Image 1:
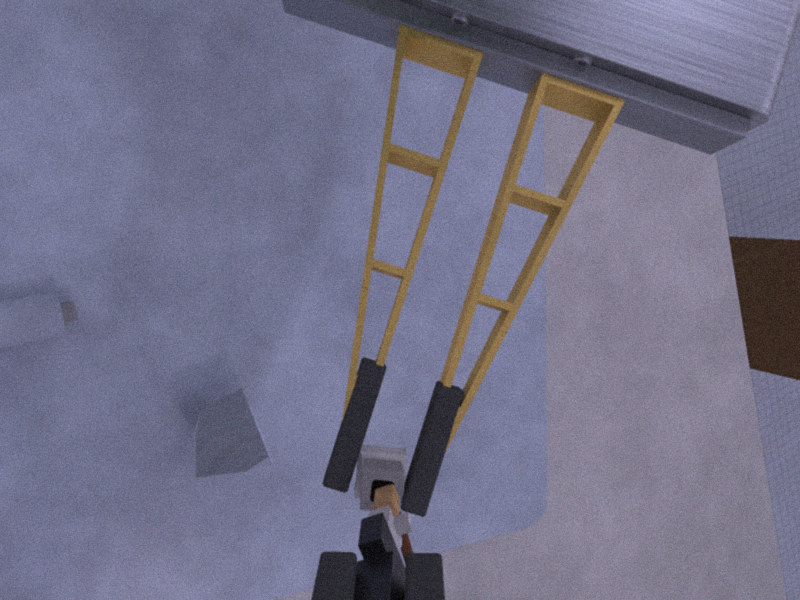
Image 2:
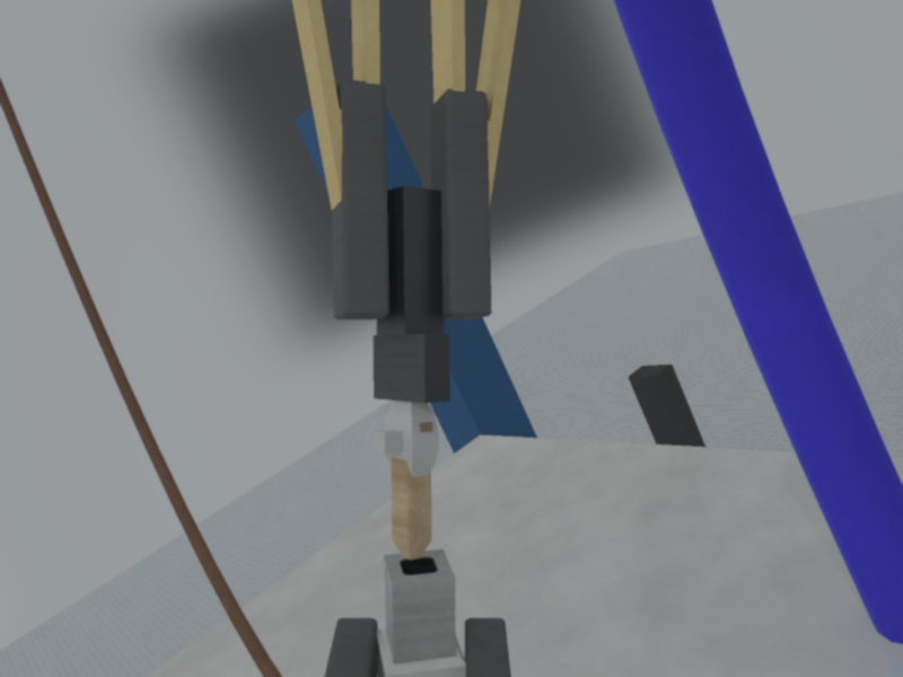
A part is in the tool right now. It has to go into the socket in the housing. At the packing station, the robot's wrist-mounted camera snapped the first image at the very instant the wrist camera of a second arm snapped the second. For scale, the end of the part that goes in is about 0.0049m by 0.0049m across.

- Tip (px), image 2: (411, 557)
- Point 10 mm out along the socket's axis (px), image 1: (383, 503)
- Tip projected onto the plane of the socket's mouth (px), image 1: (387, 488)
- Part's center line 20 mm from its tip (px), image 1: (384, 533)
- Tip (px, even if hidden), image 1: (387, 490)

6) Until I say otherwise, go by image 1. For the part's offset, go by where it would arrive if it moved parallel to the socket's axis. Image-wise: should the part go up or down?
Down

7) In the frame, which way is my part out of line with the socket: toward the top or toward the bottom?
top

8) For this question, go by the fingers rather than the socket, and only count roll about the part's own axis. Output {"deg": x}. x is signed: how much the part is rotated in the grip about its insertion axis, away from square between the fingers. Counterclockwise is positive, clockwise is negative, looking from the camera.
{"deg": 20}
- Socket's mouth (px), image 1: (382, 491)
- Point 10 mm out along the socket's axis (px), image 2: (417, 507)
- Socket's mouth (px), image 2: (418, 565)
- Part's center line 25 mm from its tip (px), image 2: (410, 397)

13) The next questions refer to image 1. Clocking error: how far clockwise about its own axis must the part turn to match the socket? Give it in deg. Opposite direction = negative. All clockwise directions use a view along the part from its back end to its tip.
26

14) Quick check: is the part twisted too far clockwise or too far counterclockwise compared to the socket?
counterclockwise

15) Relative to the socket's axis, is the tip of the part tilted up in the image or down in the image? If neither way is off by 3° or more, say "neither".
Up
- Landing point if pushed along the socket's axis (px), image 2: (412, 569)

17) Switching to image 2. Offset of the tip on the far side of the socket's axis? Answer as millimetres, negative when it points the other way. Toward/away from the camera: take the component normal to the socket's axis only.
-1
